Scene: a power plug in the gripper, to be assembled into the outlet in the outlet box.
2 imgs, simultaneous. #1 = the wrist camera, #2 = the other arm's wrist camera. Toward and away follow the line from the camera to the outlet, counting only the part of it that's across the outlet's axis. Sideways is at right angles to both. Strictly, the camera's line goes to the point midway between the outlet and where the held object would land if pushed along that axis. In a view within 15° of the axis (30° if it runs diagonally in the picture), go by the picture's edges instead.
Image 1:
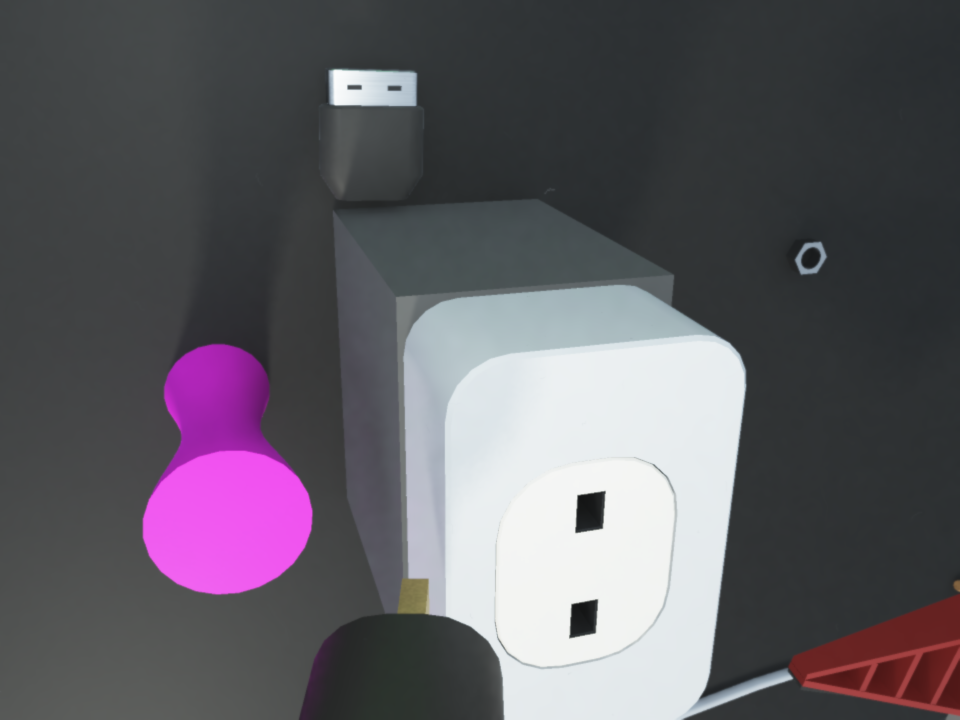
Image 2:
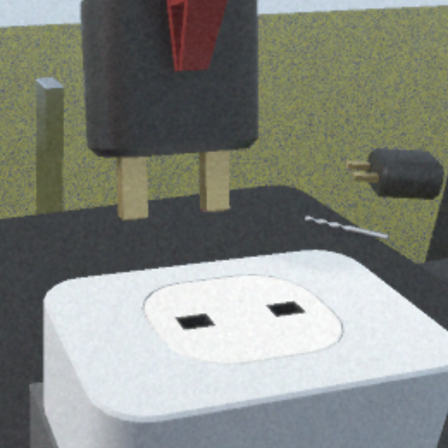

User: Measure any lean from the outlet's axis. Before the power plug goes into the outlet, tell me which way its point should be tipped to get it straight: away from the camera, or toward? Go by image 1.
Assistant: Toward
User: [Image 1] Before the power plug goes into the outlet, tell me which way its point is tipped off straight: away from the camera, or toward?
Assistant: Away
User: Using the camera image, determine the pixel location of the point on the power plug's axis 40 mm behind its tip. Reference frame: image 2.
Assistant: [169, 49]
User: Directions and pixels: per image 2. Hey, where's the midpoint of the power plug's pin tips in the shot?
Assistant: [174, 214]
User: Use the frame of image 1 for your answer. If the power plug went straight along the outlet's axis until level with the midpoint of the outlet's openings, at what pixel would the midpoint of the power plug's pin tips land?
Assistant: [403, 614]
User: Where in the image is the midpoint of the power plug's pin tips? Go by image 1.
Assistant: [417, 653]
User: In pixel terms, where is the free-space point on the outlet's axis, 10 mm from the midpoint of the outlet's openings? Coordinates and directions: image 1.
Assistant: [610, 600]
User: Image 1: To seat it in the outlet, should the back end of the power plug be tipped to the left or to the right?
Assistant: right
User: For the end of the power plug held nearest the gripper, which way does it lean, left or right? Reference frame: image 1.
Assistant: left
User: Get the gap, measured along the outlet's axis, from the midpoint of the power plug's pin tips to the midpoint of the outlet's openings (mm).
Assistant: 10 mm
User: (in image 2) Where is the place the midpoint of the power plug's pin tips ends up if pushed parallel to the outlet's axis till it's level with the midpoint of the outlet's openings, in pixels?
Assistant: [171, 250]
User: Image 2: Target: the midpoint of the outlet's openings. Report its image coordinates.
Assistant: [241, 315]
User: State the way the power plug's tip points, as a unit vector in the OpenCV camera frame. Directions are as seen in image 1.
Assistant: [0.00, -0.36, 0.93]
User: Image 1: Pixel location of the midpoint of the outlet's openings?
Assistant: [586, 566]
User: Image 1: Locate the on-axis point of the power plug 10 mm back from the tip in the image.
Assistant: [413, 698]
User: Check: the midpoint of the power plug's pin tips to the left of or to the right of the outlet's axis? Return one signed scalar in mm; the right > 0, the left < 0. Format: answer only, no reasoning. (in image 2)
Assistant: -18
